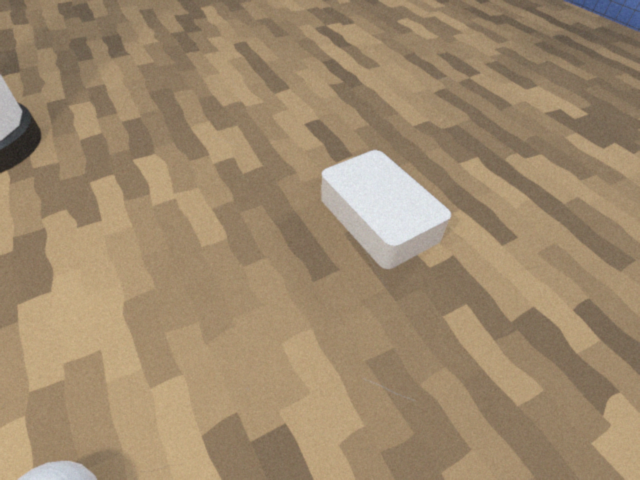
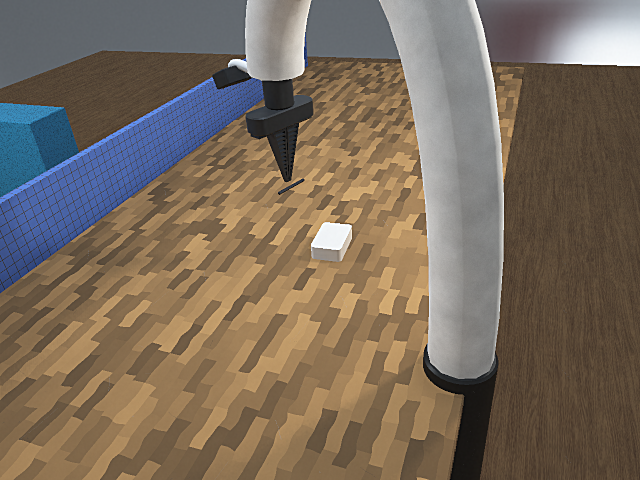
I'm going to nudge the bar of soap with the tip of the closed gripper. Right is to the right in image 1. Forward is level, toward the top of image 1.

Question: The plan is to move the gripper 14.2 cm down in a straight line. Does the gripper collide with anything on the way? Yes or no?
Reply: Yes
